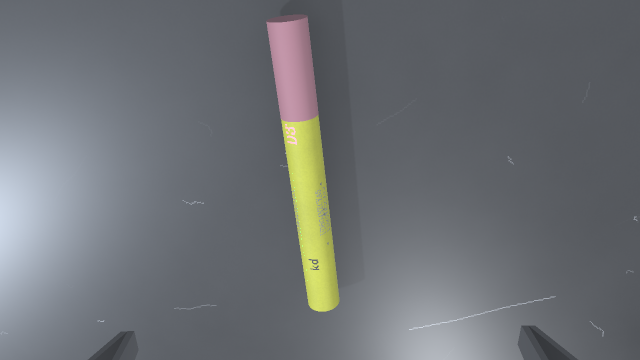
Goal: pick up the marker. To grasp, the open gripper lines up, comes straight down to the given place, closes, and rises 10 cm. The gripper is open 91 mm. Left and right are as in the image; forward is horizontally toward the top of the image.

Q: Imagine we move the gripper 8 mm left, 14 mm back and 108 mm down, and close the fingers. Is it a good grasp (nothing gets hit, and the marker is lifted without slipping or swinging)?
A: No

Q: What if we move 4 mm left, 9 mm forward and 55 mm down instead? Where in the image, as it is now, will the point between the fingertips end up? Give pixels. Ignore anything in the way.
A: (312, 196)

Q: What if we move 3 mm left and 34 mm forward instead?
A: (313, 214)

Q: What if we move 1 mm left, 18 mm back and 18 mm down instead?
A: (321, 339)

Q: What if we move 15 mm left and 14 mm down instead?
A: (268, 300)

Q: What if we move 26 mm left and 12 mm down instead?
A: (225, 305)

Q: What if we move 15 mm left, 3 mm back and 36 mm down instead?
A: (277, 259)
